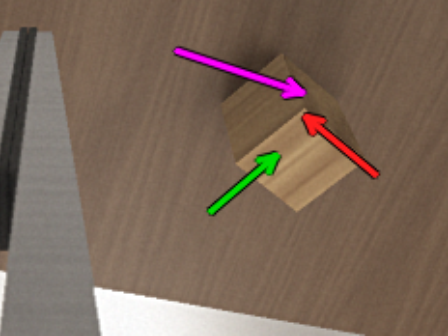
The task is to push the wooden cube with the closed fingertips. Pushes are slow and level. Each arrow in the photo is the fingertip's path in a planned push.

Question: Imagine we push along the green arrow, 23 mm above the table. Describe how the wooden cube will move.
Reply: It slides along with almost no turn.
